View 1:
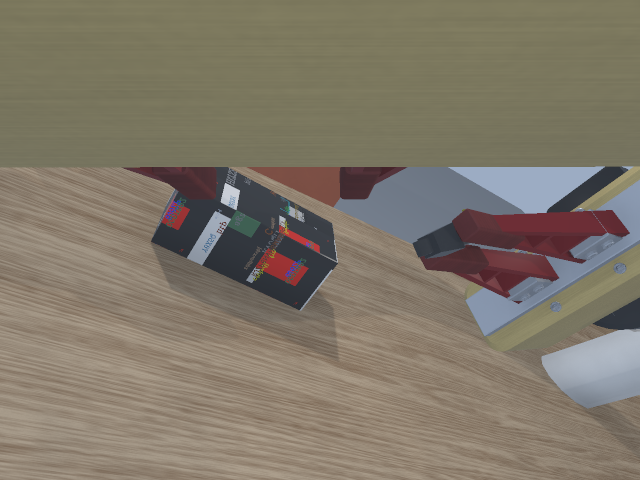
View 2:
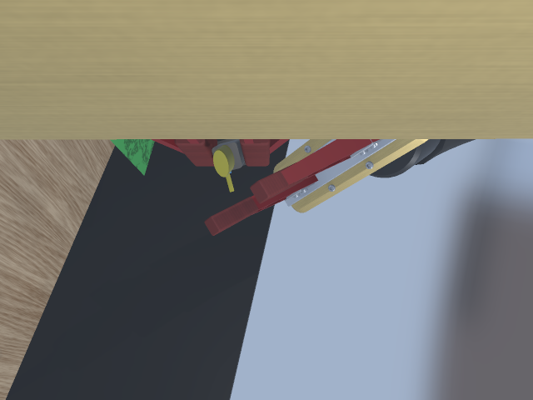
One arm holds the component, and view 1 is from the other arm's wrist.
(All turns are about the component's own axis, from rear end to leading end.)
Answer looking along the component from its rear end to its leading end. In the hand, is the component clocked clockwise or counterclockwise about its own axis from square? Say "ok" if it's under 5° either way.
counterclockwise
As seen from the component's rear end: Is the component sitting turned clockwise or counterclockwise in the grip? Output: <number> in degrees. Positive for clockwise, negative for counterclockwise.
-14.1
